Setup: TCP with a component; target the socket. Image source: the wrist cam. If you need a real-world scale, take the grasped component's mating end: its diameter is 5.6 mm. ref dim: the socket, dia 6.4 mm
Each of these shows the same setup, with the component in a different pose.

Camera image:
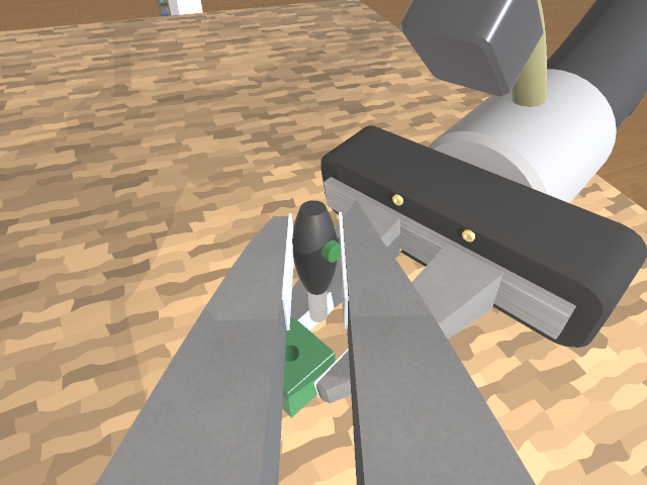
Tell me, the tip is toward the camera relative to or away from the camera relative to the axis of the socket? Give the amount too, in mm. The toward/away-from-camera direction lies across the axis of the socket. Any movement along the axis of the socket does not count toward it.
Away, 2.7 mm

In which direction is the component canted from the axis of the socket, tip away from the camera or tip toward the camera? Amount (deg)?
0 deg

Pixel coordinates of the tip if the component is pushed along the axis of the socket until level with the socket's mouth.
(320, 343)

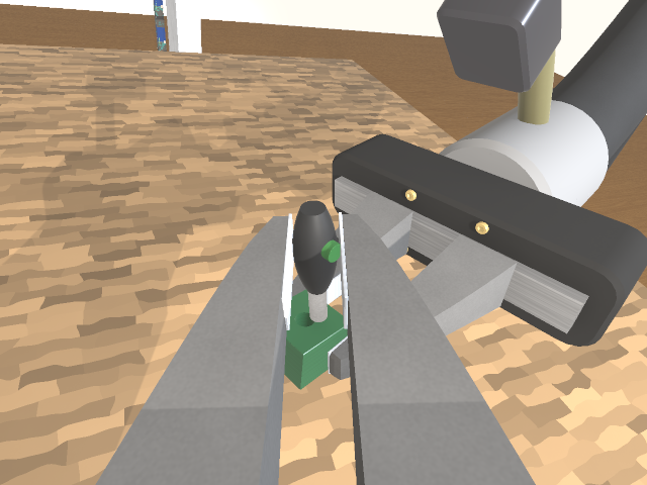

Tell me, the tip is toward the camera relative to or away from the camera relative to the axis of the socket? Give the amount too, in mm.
Away, 0.4 mm

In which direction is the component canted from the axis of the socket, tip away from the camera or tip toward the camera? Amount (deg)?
Away, 8 deg

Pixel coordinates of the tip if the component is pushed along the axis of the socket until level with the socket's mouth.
(318, 319)

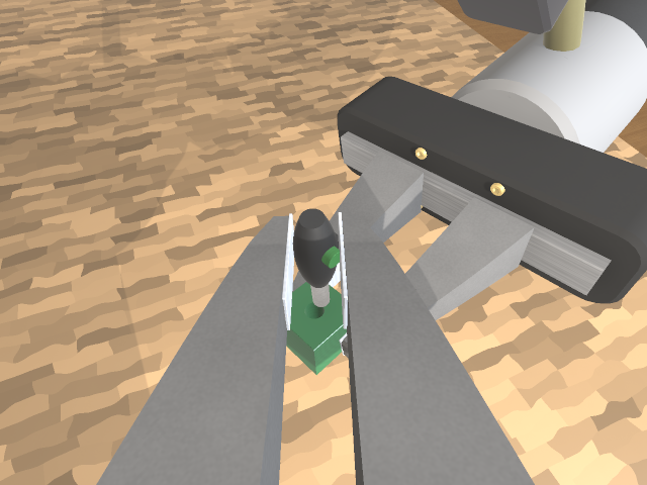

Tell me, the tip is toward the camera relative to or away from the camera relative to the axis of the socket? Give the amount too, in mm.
Away, 3.6 mm

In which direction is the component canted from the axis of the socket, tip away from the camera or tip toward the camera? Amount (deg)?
Away, 8 deg

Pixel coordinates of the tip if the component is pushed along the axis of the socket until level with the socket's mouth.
(321, 300)

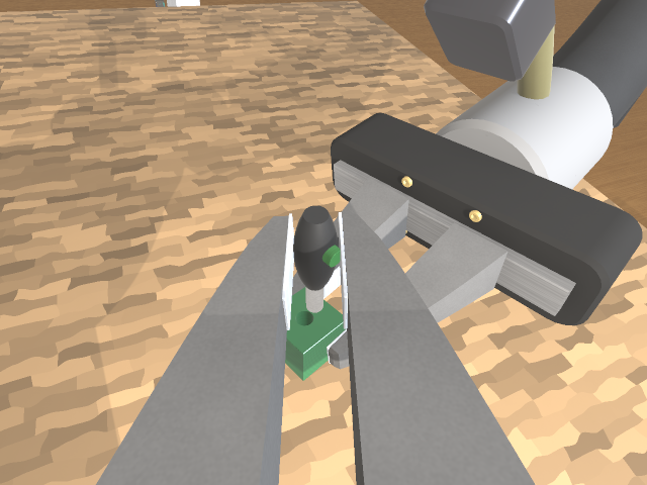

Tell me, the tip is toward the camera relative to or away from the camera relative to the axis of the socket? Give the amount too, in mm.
Toward, 2.5 mm

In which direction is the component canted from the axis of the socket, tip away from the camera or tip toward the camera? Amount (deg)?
Away, 9 deg

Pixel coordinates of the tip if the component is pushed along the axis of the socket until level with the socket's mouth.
(314, 324)

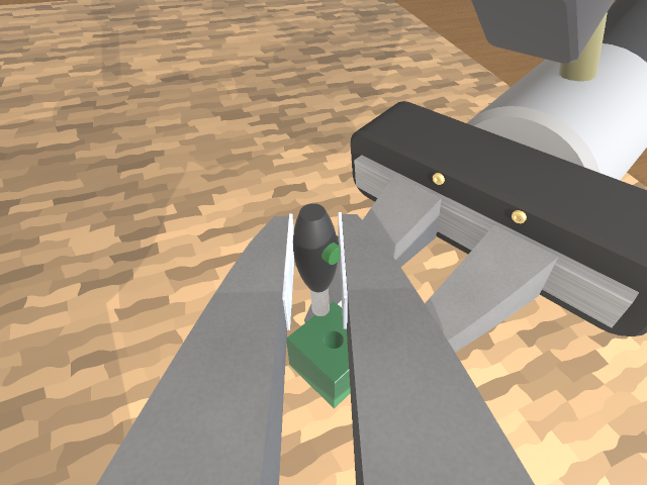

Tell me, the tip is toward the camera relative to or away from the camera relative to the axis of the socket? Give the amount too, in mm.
Away, 9.5 mm

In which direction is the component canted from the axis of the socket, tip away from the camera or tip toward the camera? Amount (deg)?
Away, 4 deg

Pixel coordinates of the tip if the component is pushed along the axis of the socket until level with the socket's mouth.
(321, 314)

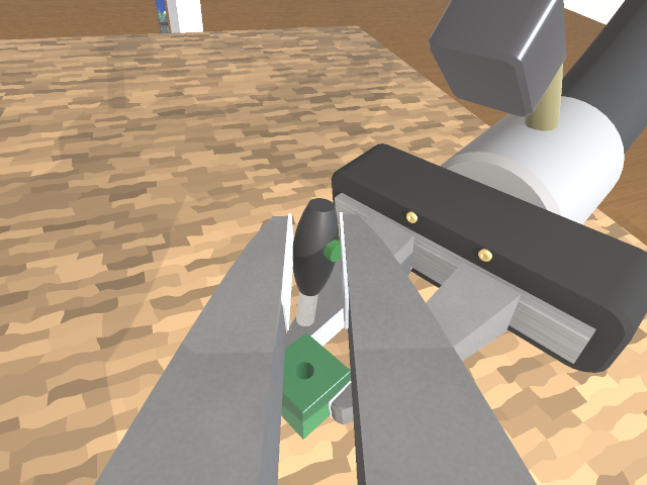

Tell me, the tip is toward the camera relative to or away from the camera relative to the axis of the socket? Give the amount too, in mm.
Away, 7.6 mm

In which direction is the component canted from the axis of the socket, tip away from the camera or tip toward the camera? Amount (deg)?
Toward, 1 deg

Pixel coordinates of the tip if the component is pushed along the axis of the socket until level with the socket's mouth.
(305, 350)
